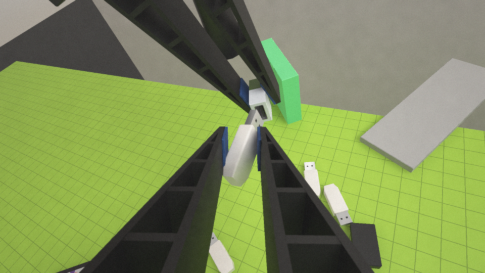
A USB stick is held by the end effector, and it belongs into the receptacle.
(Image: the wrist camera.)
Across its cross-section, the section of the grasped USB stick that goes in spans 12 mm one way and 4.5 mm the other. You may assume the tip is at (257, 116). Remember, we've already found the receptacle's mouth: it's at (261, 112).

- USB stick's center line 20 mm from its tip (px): (246, 143)
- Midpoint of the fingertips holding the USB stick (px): (242, 141)
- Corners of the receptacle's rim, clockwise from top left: (254, 106), (262, 104), (267, 118), (259, 120)
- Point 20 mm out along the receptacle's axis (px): (262, 138)
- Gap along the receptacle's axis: 6.1 mm
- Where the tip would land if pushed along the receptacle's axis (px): (257, 108)
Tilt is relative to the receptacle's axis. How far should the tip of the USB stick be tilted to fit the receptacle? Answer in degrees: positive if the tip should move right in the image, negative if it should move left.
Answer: -19°
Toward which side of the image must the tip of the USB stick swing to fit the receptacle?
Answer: Left
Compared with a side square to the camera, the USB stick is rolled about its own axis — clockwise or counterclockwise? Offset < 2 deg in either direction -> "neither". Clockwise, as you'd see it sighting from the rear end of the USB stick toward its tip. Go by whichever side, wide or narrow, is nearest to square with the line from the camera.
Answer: Counterclockwise
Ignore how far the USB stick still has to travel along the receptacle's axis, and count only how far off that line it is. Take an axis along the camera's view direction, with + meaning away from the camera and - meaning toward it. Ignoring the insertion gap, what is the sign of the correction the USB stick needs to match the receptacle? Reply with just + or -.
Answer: +
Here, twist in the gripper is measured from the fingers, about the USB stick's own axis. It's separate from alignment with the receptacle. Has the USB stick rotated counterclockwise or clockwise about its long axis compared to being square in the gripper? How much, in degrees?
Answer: 24 deg counterclockwise
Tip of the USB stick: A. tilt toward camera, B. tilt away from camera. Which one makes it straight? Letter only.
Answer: B
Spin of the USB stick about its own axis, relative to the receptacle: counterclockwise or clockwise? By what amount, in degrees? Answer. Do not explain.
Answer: 6 deg counterclockwise
